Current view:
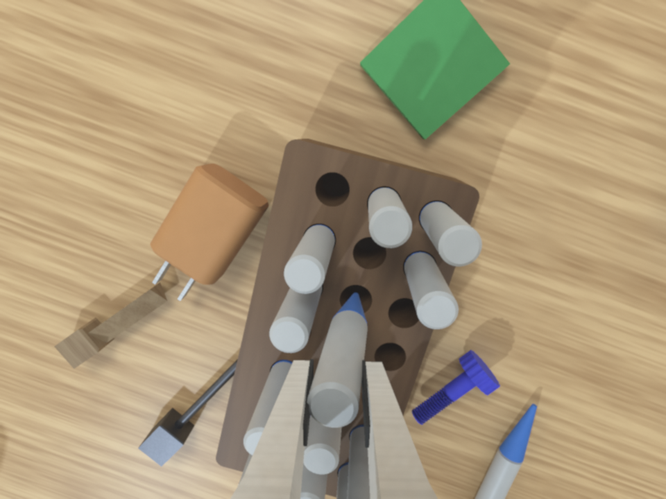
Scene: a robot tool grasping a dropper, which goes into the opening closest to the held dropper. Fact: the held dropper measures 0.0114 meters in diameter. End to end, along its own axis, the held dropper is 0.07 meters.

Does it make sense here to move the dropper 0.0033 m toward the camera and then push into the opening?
No. That move goes the wrong way. Swing the dropper's tail end 3° right, pivoting on its tip. Shift the dropper 0.0033 m away from the camera. Then push it straight in.

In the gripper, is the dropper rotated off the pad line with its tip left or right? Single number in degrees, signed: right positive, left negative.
6

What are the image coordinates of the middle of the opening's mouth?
[355, 300]

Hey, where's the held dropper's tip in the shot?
[355, 295]

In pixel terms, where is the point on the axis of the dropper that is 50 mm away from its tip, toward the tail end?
[341, 361]

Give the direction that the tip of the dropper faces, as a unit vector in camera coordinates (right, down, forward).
[0.12, -0.25, 0.96]

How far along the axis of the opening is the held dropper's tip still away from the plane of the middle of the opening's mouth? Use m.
0.0040 m

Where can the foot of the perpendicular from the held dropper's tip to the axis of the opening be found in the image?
[355, 303]

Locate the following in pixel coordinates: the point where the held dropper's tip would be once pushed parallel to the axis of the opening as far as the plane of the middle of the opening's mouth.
[355, 291]

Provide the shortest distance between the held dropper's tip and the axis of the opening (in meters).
0.0033 m
